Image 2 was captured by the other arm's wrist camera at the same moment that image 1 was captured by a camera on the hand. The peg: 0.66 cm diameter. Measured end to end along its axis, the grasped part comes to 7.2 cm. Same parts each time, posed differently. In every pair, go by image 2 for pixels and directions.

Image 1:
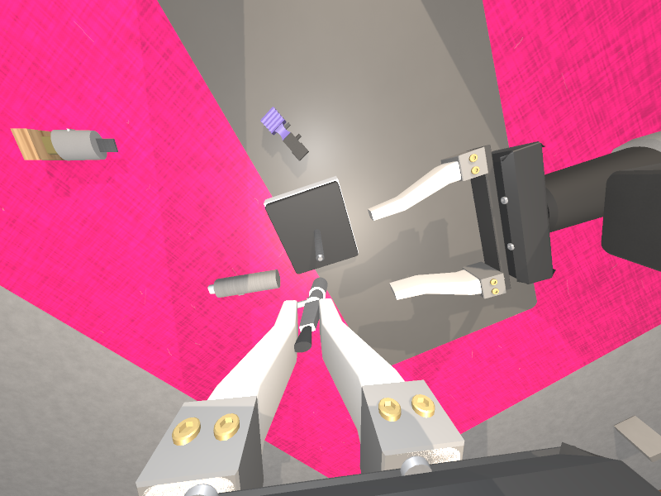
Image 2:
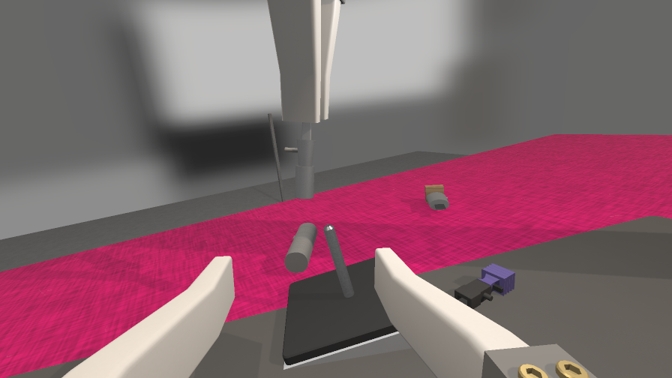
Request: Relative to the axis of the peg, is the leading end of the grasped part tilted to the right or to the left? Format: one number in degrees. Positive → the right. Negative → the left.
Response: -20
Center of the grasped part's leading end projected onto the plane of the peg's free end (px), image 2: (313, 227)
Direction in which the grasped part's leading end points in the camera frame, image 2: [-0.05, 0.99, 0.16]

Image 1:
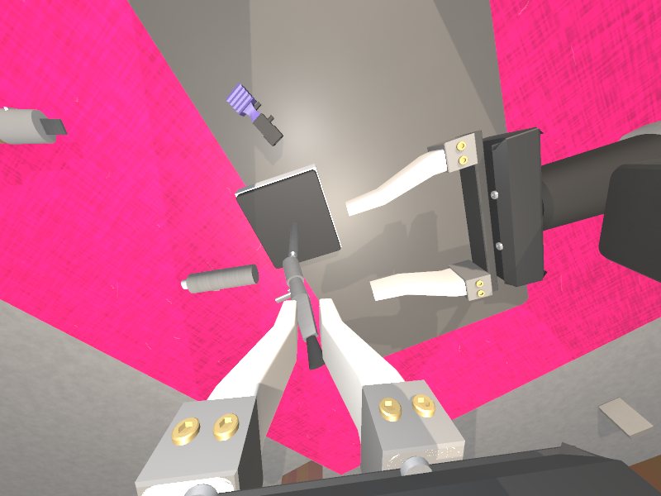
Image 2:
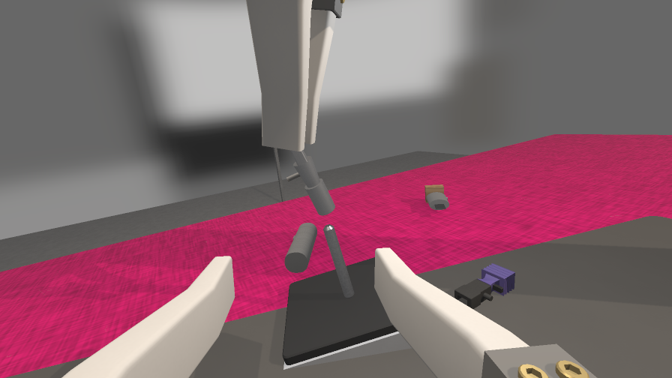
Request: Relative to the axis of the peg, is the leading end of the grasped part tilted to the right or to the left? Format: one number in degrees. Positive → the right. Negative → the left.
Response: 8
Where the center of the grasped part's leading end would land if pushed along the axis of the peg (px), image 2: (331, 224)
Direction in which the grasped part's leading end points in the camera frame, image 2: [0.39, 0.82, 0.42]

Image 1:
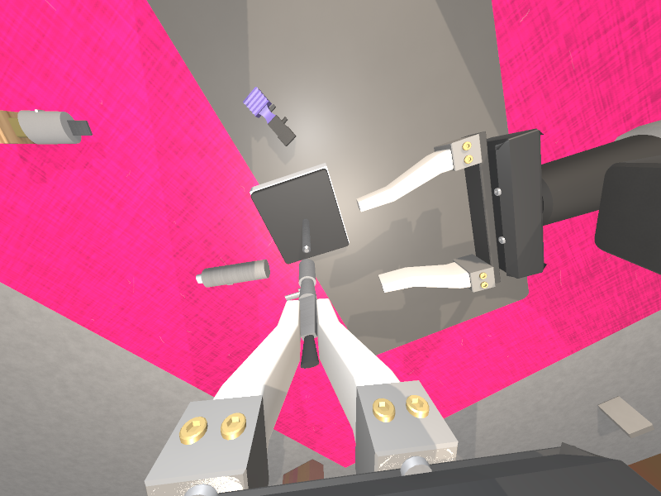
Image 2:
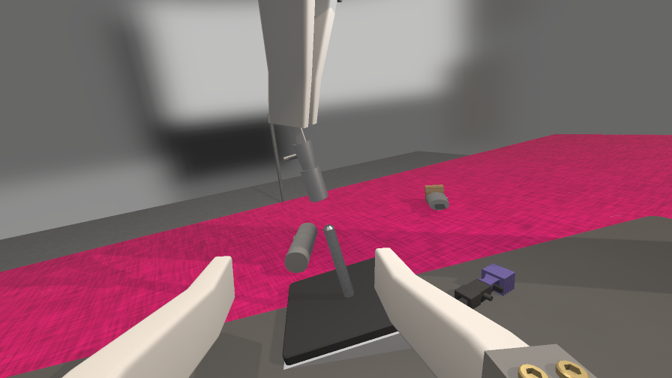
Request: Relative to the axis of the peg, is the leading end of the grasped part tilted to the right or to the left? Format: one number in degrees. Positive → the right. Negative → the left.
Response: 0
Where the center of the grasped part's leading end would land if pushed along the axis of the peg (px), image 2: (327, 225)
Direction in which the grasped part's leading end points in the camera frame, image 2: [0.28, 0.93, 0.25]

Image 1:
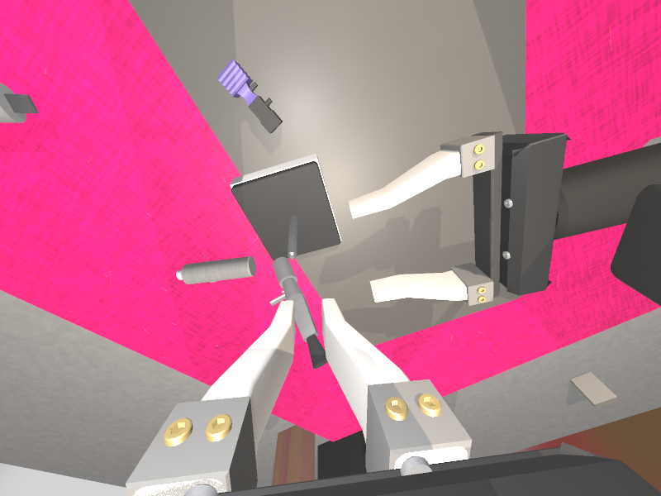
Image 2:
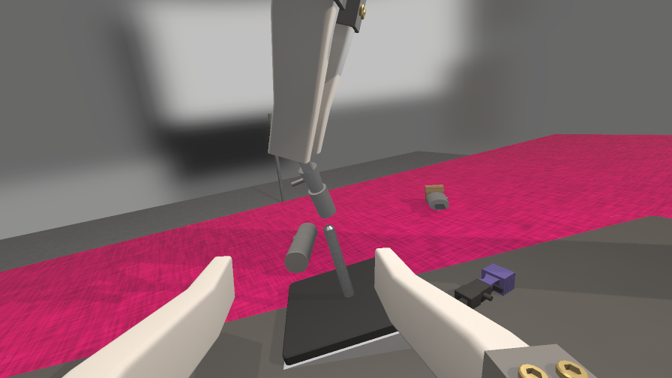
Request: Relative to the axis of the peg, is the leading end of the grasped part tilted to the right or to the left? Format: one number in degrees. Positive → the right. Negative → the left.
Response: 6
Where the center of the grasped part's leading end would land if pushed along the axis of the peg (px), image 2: (330, 220)
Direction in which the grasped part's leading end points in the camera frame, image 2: [0.32, 0.78, 0.54]

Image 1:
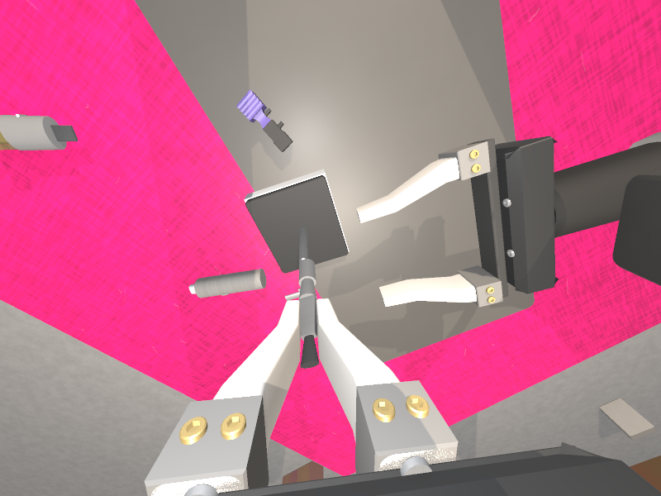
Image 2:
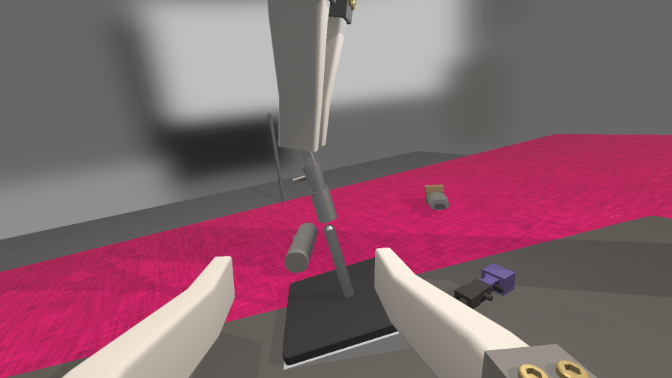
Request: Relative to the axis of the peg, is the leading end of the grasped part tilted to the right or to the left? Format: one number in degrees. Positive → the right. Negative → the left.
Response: 0
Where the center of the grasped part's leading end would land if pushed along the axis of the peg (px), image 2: (330, 227)
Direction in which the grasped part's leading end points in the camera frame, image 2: [0.28, 0.93, 0.25]
